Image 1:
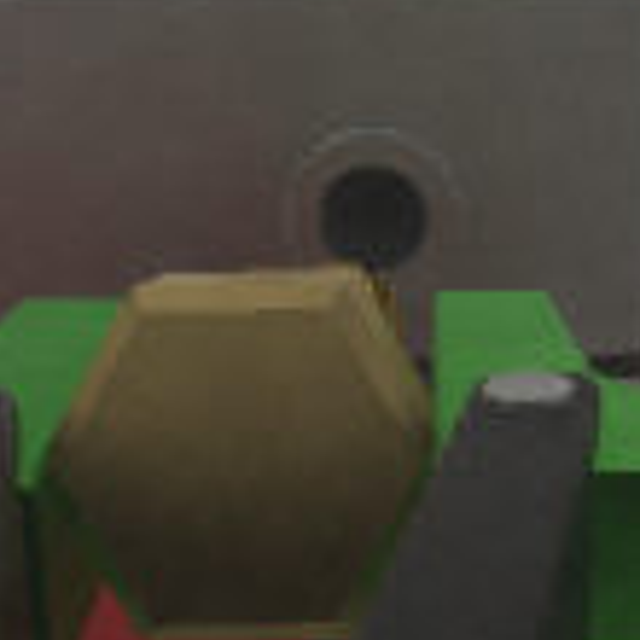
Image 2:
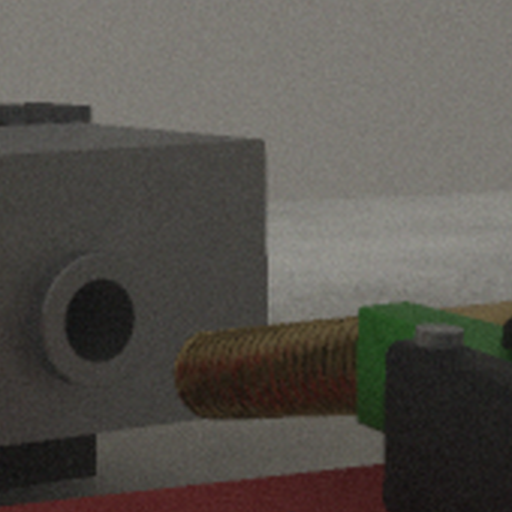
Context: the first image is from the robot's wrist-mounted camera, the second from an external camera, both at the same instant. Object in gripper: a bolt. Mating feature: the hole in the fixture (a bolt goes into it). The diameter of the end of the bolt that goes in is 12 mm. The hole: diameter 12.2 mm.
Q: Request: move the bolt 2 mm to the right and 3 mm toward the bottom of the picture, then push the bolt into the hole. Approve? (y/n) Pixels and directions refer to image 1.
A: No. That move goes the wrong way. Swing the bolt's tail end 11° toward the bottom of the picture, pivoting on its tip. Move the bolt 2 mm to the right and 3 mm toward the top of the picture. Then guide it straight in.

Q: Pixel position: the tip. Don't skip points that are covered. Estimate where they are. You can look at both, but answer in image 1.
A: (342, 323)

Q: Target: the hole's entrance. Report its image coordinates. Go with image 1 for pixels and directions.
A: (372, 219)

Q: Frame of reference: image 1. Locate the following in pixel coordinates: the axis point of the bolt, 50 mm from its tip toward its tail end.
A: (293, 393)

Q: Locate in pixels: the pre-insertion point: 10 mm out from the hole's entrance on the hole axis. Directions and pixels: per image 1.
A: (368, 241)

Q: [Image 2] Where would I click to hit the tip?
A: (208, 375)

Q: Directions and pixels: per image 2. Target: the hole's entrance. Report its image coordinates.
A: (100, 320)

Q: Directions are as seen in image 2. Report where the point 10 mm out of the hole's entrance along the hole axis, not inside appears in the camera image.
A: (139, 330)

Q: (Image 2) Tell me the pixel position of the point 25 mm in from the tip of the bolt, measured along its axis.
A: (326, 367)

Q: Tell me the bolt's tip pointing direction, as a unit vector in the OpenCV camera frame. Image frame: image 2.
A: [-0.45, 0.21, 0.87]

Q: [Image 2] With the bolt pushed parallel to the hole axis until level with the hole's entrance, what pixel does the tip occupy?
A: (90, 345)

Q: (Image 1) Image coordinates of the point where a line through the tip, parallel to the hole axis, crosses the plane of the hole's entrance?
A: (357, 250)

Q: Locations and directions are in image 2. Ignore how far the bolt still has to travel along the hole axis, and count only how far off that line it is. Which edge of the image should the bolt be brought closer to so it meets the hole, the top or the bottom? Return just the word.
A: top
